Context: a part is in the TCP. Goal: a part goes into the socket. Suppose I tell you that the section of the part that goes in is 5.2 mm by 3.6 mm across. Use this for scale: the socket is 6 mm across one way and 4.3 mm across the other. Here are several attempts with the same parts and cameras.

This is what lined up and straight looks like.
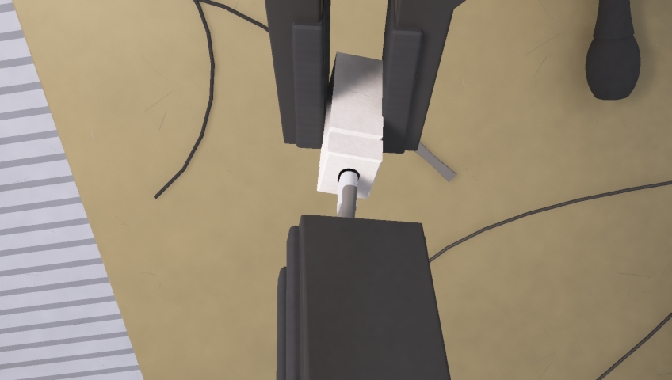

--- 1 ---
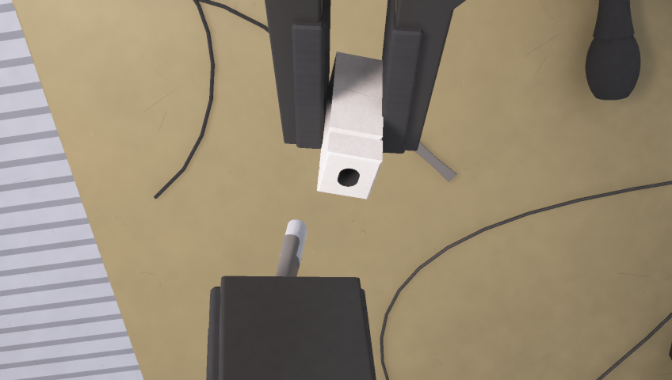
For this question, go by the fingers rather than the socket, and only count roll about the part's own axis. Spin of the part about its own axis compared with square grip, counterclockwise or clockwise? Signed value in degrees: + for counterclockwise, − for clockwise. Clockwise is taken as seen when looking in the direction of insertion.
13

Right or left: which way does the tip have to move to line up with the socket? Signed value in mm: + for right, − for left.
9.2

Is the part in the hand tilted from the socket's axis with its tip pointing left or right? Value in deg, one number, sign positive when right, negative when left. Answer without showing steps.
5

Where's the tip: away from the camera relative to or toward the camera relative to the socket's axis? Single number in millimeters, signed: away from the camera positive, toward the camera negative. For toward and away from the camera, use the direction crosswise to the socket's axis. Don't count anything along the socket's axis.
-0.8

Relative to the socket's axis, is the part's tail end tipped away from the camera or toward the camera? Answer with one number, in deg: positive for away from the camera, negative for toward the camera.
-3

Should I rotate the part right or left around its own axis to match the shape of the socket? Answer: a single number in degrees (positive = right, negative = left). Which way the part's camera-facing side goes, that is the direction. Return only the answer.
12

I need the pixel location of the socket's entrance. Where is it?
(348, 177)

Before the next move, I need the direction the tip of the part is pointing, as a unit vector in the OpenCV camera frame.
[0.14, -0.73, 0.66]

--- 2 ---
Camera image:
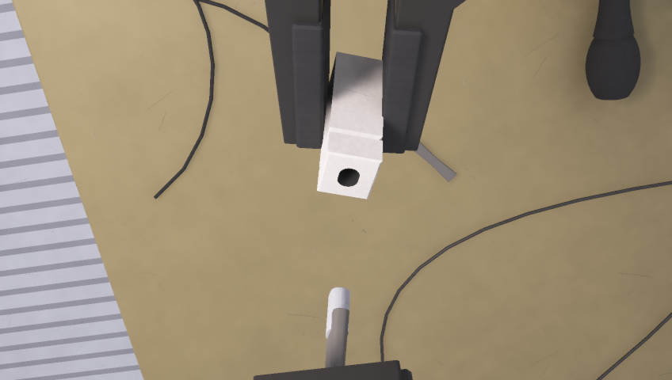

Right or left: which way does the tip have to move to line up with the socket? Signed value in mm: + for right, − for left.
0.3

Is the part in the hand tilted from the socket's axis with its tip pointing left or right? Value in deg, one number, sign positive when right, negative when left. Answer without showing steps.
0

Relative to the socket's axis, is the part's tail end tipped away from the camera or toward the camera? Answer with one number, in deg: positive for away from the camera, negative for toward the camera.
0

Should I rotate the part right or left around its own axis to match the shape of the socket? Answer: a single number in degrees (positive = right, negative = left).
0

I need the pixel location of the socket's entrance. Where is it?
(348, 177)

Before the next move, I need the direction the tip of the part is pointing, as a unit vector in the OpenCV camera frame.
[0.06, -0.78, 0.63]

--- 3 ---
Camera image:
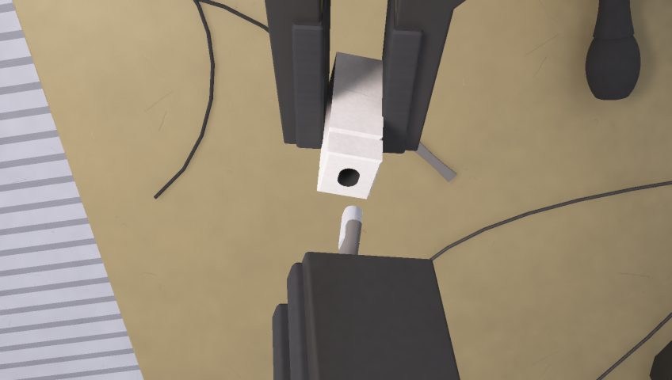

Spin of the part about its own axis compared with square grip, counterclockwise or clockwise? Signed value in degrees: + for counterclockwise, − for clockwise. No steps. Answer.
0

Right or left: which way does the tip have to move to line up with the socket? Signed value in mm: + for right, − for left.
-1.2

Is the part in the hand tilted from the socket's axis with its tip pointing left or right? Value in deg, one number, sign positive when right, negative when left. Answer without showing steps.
2

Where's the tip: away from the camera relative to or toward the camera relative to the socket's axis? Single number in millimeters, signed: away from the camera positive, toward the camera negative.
0.1

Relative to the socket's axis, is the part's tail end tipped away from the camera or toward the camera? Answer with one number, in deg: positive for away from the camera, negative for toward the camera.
-4

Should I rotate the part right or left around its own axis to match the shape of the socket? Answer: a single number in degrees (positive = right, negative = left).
-4

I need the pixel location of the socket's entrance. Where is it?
(348, 177)

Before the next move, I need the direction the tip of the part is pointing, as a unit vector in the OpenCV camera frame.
[0.10, -0.73, 0.68]

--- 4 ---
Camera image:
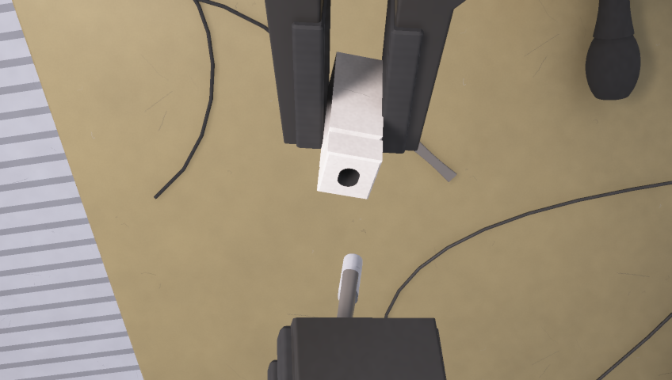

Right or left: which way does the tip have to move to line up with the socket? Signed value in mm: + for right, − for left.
-1.8

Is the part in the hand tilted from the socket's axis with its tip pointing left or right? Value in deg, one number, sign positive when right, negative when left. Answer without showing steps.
5

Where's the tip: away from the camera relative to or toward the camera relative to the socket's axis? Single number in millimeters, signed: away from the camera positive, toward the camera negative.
1.4

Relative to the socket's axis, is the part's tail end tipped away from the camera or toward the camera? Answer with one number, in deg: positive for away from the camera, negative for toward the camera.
-5

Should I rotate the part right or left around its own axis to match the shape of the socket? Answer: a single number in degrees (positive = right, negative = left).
10

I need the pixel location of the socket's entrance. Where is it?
(348, 177)

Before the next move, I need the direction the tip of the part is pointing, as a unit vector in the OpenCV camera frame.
[0.14, -0.71, 0.69]

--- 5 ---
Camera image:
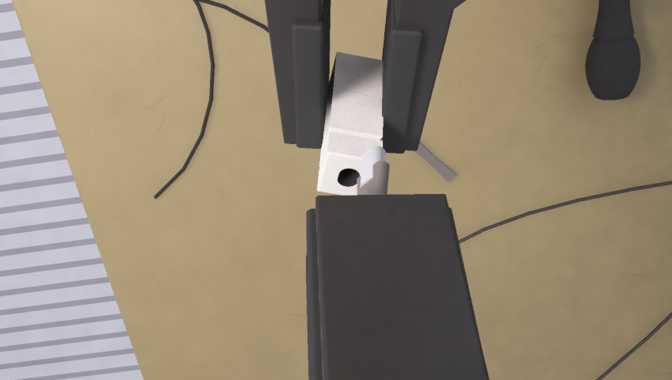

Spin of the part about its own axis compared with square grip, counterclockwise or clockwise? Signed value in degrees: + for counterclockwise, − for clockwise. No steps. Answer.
-31

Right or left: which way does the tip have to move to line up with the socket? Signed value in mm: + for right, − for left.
-4.9

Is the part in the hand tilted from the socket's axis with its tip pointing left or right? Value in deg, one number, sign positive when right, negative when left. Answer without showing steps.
1

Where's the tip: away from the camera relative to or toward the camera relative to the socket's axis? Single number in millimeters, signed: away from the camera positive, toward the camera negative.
-8.3

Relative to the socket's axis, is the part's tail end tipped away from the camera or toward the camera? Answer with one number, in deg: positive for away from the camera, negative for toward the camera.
2

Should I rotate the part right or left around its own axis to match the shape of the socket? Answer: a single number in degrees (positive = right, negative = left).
-23

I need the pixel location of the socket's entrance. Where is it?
(348, 177)

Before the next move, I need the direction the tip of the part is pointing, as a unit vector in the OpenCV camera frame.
[0.07, -0.79, 0.60]

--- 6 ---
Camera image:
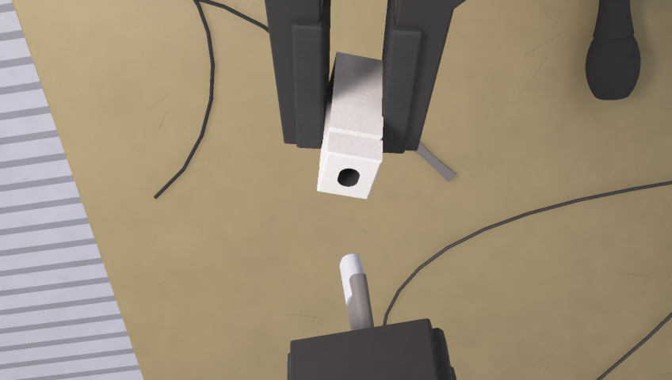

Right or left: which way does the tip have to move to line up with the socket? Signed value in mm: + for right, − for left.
-1.2

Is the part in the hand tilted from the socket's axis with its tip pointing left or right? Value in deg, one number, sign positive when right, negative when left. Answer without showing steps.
-12

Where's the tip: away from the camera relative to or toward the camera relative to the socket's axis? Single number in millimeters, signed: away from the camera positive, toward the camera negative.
-2.9

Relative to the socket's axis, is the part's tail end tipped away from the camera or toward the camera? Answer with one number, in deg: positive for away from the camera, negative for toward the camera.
2

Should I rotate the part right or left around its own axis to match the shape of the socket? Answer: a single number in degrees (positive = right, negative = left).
0

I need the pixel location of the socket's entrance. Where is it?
(348, 177)

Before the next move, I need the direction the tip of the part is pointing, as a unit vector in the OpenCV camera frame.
[-0.14, -0.80, 0.59]

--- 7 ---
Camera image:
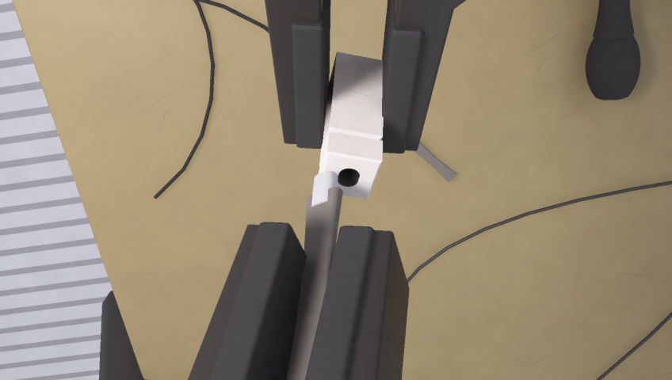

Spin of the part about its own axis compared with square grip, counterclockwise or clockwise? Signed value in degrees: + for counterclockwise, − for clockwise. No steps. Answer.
22

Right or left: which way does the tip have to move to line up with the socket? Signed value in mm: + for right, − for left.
4.6

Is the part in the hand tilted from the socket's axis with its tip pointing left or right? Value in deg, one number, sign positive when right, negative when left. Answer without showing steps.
0

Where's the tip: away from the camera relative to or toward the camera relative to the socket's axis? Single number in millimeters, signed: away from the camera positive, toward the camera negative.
0.2

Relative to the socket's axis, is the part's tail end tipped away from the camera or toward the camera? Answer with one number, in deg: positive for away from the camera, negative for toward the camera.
0

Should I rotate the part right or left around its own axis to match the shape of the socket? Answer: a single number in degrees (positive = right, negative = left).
-45

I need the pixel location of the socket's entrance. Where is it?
(348, 177)

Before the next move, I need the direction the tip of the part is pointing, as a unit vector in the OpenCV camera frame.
[0.06, -0.78, 0.63]
